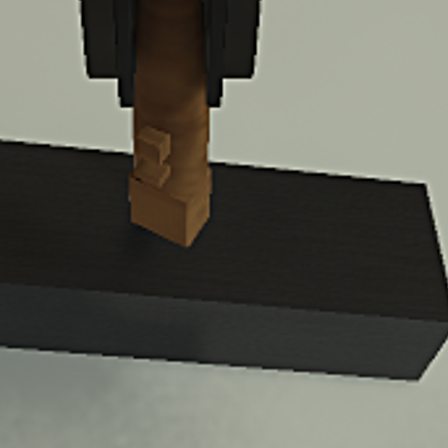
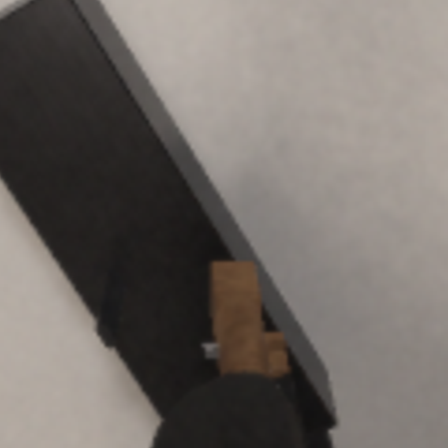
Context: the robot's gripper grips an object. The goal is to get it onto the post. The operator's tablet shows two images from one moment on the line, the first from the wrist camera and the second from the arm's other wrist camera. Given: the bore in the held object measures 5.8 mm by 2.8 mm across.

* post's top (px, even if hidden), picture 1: [169, 111]
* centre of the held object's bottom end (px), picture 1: [170, 218]
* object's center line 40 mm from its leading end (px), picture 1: [170, 31]
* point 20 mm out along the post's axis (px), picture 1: [188, 30]
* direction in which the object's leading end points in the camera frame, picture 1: [0.00, 0.73, 0.68]
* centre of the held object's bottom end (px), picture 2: [232, 285]
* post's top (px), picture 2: [105, 336]
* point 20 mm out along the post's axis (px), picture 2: [93, 397]
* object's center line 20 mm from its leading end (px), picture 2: [243, 359]
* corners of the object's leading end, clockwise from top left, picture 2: [211, 260], [254, 259], [252, 309], [210, 309]
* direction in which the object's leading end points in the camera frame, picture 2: [0.02, -0.43, 0.90]
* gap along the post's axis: 4 mm
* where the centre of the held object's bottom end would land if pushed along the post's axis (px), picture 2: [231, 275]
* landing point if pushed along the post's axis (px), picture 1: [166, 233]
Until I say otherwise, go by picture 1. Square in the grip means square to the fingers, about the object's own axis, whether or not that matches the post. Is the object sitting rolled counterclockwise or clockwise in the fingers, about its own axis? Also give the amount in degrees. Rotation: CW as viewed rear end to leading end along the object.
clockwise, 30°
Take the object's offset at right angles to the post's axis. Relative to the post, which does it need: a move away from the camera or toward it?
away
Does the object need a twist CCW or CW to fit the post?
It needs a 30° twist CCW.
